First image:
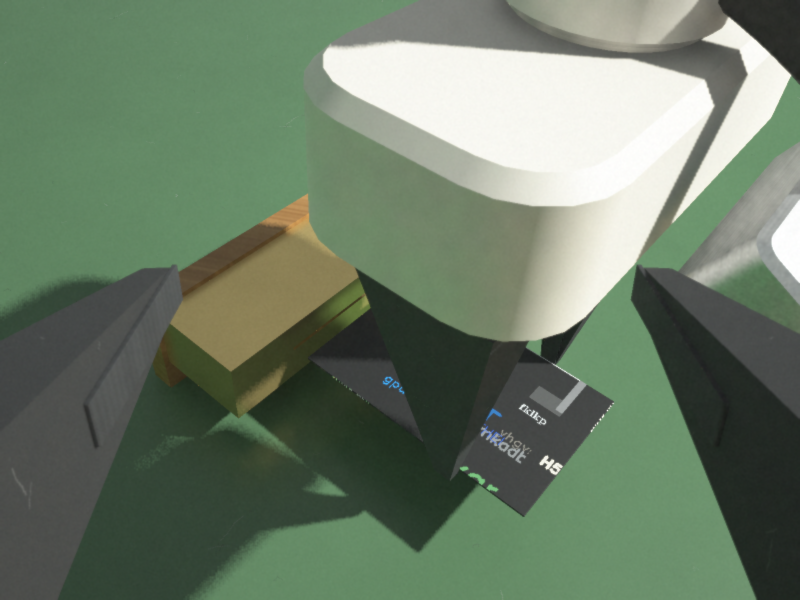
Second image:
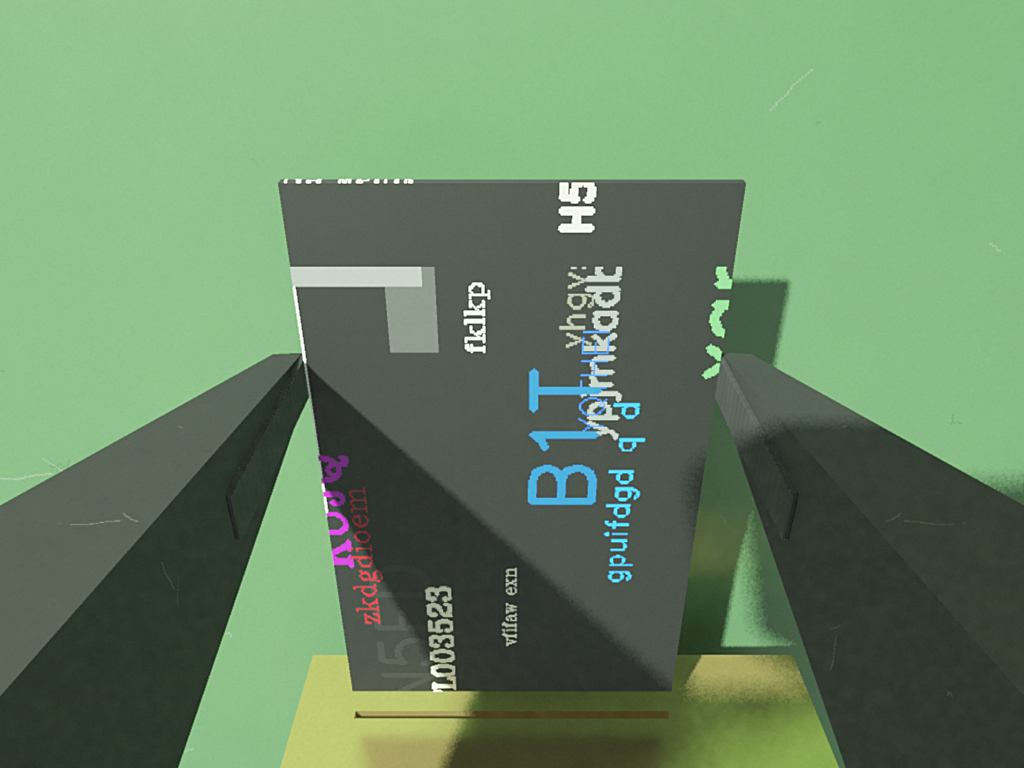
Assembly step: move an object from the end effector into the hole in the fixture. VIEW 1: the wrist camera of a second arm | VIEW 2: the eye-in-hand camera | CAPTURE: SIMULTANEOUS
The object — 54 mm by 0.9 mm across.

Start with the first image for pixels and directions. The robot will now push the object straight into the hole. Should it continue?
Yes. It's lined up and straight, so push it straight in.
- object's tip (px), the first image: (362, 315)
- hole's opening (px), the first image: (349, 306)
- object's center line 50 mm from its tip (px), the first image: (476, 391)
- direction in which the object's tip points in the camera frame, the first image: [-0.77, -0.49, 0.41]
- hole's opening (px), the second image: (512, 714)
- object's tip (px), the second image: (511, 690)
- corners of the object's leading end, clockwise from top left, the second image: (361, 687), (662, 687), (663, 692), (360, 692)
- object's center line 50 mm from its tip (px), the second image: (511, 442)
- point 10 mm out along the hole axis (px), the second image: (512, 674)
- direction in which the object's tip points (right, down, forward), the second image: [0.00, 0.88, 0.48]
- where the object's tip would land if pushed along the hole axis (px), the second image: (511, 714)
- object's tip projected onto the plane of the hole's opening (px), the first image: (349, 306)

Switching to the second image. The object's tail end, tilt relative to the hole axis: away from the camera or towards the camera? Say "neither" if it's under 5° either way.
neither

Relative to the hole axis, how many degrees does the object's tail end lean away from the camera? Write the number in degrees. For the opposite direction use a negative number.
0
